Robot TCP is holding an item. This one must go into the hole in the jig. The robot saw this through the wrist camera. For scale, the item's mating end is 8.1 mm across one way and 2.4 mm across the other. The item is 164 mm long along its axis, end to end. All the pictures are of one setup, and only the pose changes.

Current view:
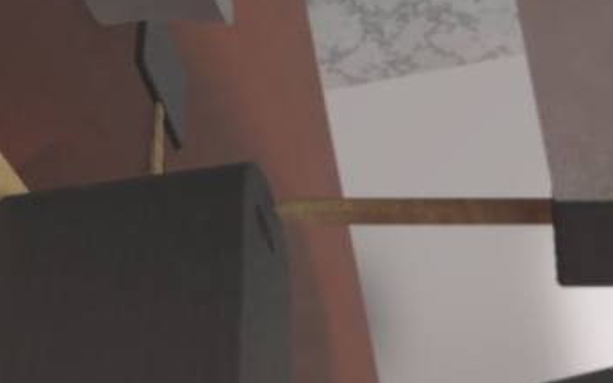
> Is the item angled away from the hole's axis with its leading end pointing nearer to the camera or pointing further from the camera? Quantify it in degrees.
Further, 8°

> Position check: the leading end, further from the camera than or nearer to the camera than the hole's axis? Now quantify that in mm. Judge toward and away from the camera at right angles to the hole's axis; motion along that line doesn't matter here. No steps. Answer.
Further, 1.5 mm

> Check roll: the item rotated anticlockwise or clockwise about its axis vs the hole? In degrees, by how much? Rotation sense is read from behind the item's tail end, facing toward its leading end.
Anticlockwise, 20°
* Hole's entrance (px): (264, 227)
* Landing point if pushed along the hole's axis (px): (264, 213)

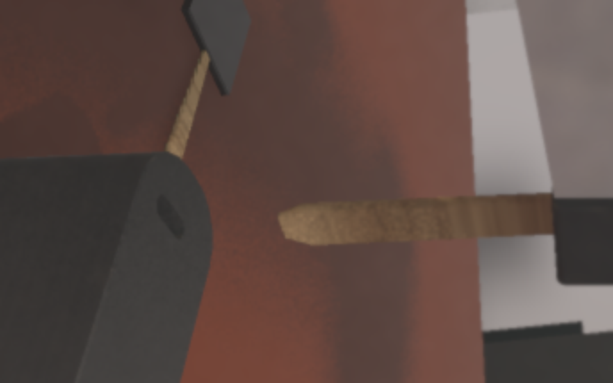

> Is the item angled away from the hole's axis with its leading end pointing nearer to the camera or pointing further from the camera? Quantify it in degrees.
Nearer, 1°

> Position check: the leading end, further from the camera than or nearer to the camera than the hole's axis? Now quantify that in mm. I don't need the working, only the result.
Nearer, 1.7 mm

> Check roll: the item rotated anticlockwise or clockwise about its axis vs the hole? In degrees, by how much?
Clockwise, 13°
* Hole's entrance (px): (170, 217)
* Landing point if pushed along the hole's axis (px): (166, 230)

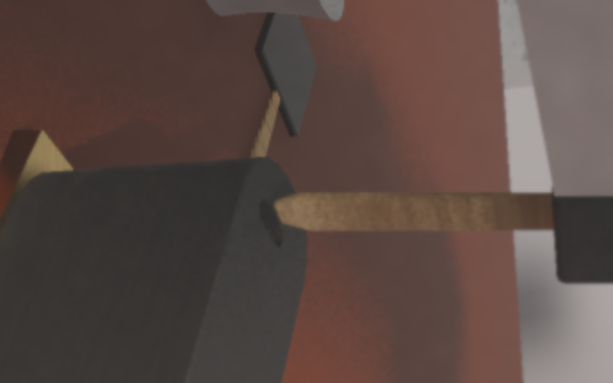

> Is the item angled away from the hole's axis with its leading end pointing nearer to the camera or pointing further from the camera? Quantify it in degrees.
Nearer, 4°

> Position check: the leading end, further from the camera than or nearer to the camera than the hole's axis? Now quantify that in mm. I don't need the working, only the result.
Further, 0.2 mm

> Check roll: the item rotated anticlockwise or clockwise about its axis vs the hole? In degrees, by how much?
Anticlockwise, 1°
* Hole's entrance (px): (271, 223)
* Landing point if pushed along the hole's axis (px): (270, 212)

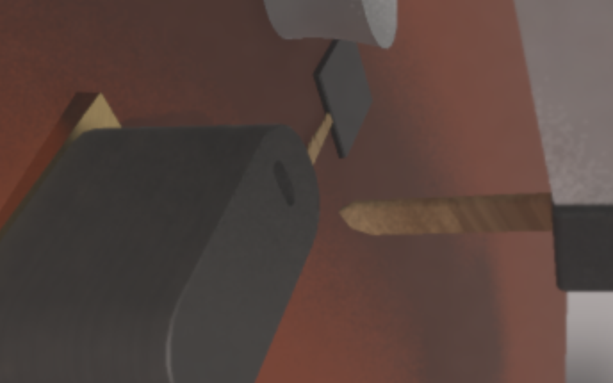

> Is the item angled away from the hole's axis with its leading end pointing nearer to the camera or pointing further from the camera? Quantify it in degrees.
Further, 19°

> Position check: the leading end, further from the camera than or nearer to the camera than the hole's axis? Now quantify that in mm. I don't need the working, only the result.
Further, 5.8 mm

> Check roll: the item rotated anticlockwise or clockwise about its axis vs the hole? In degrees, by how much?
Anticlockwise, 4°
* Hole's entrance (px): (284, 183)
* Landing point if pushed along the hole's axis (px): (300, 218)

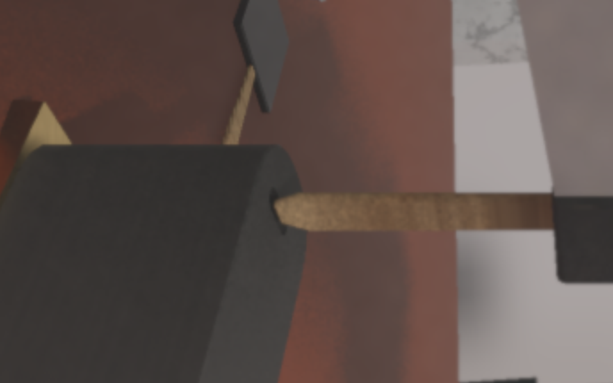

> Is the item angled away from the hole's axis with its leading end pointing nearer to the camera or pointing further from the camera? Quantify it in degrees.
0°

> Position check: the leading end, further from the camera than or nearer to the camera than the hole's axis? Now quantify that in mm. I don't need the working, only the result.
0.0 mm

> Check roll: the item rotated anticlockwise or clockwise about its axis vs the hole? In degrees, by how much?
0°
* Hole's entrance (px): (278, 211)
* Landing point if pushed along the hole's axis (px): (278, 211)

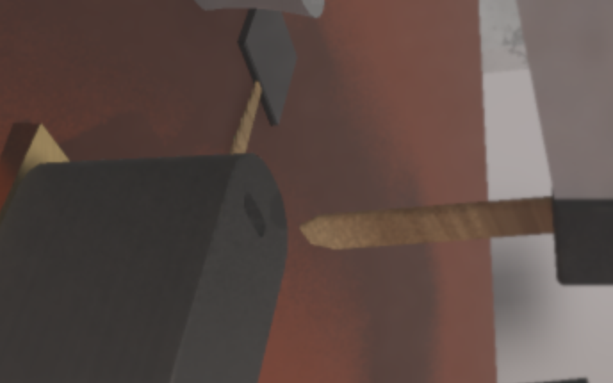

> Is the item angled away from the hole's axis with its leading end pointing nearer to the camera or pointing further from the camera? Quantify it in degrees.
Further, 10°

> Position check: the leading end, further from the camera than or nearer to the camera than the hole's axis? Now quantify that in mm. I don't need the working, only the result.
Nearer, 0.5 mm

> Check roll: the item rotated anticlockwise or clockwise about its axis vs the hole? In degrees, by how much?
0°
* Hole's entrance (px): (254, 214)
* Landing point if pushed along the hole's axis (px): (255, 235)

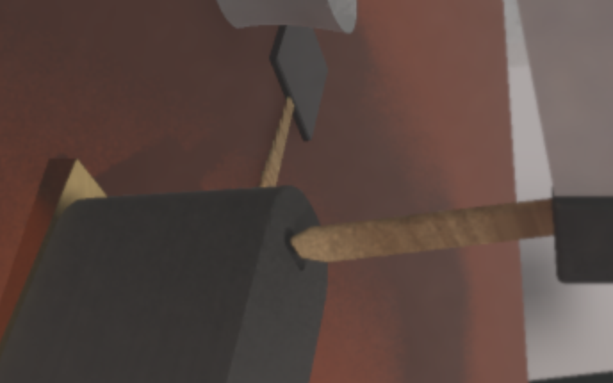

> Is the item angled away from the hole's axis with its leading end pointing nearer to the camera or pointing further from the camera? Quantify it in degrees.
Further, 4°

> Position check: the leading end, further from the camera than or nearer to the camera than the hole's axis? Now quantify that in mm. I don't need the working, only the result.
Further, 0.2 mm

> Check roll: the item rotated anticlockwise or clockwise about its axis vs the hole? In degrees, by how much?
Clockwise, 1°
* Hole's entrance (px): (295, 249)
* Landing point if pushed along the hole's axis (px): (295, 247)

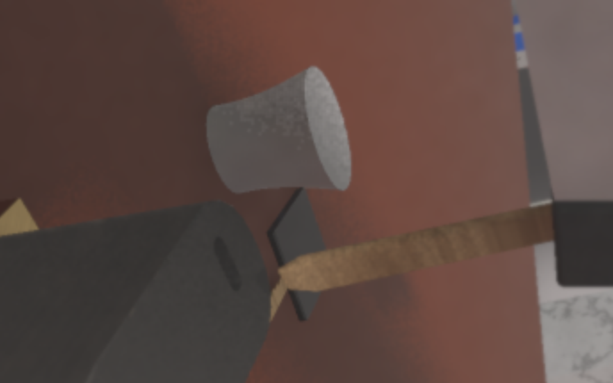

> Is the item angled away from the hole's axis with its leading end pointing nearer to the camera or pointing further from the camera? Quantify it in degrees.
Nearer, 5°

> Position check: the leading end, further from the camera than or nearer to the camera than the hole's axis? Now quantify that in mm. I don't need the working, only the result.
Further, 2.2 mm

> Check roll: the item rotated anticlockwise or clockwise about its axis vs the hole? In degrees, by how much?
Anticlockwise, 20°
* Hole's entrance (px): (227, 264)
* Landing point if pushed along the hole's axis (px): (238, 286)
